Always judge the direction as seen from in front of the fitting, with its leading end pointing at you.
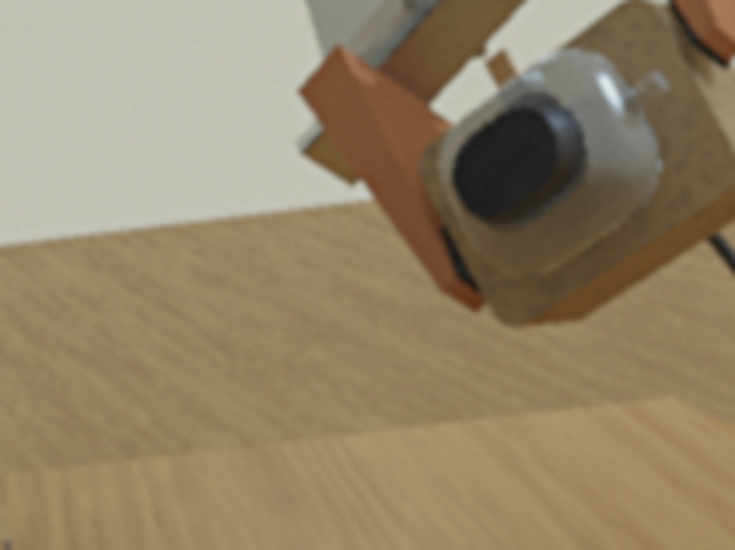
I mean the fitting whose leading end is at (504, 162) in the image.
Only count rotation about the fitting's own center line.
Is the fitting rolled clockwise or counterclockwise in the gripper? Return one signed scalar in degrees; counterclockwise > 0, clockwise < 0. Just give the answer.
-11
